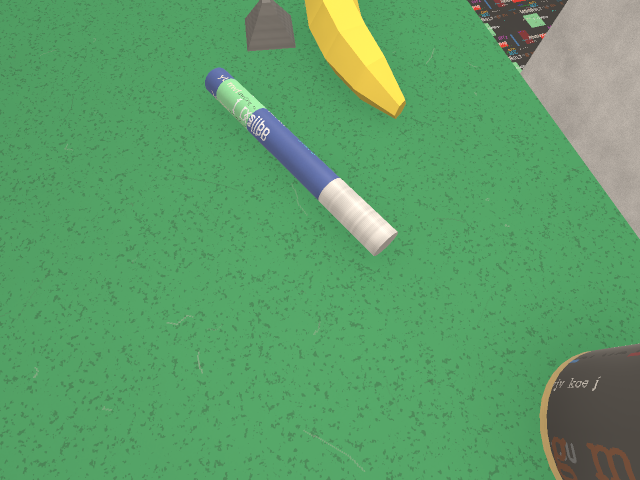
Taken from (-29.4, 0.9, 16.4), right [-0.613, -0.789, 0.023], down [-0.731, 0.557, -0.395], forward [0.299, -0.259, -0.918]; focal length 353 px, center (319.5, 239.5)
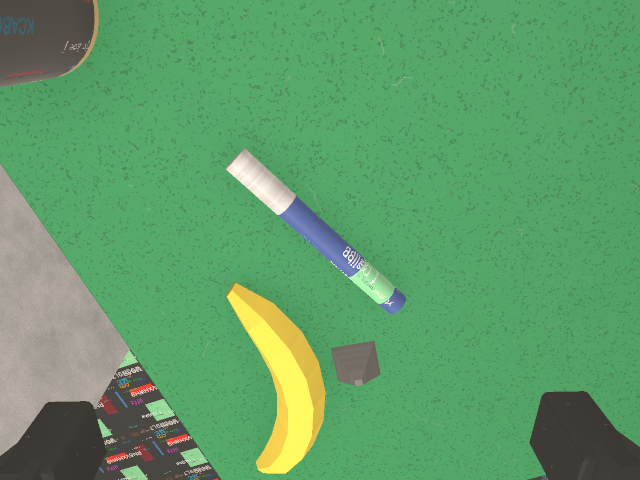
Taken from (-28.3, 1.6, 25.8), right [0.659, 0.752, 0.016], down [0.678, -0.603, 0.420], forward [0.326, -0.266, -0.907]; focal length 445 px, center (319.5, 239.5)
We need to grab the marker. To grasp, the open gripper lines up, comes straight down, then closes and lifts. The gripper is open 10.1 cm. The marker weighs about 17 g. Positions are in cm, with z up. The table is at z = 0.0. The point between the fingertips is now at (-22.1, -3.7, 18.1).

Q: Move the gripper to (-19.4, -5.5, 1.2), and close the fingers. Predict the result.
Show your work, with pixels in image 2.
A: Open fingertips: (239, 241) and (404, 238)
Their height above the table: 1.2 cm
Way in: clear.
The fingers overlap it by 0.4 cm from their tips.
They meet a corner or a slope.
That's too steep for friction to hold.
Answer: It slips out of the fingers as they lift.
